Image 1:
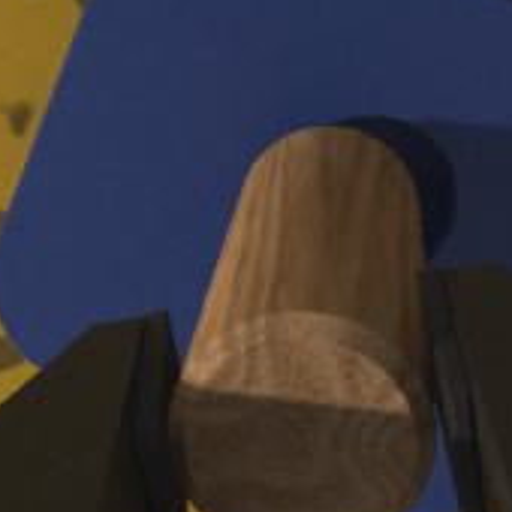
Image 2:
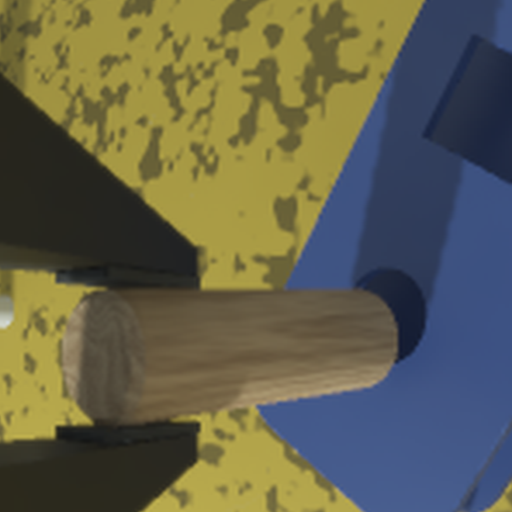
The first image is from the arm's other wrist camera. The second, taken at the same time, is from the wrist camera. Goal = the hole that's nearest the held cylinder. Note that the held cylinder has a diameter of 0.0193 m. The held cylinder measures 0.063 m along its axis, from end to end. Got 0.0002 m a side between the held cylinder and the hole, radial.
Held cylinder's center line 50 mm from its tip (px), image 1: (308, 381)

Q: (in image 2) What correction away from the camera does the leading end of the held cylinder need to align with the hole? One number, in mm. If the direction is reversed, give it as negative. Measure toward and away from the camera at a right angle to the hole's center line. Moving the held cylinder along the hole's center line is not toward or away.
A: -1.2

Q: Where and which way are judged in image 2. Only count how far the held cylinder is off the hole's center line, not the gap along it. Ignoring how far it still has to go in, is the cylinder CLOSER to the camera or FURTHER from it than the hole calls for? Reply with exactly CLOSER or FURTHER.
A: FURTHER
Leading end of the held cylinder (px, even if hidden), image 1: (329, 212)
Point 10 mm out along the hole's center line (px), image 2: (356, 314)
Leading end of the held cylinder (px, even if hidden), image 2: (360, 338)
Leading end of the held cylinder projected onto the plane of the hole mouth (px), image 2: (378, 338)
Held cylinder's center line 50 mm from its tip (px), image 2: (164, 353)
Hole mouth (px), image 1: (369, 202)

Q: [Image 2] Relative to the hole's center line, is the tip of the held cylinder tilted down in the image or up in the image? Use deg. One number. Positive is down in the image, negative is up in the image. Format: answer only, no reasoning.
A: -4
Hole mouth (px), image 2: (384, 316)

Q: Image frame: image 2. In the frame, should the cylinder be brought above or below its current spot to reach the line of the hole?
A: Above

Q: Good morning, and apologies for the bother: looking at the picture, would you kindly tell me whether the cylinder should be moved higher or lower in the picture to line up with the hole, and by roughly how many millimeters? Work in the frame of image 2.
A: Higher, by 4.7 mm
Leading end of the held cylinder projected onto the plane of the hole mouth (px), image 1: (327, 196)
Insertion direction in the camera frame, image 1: [0.02, -0.37, 0.93]

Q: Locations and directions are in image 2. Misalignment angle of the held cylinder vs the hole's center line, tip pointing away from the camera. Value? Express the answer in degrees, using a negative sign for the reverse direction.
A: 0

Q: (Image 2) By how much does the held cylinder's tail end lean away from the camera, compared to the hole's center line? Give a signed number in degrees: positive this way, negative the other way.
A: 0

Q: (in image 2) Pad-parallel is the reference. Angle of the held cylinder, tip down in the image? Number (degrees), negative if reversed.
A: -3
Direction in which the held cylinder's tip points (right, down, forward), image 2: [0.64, -0.06, 0.77]
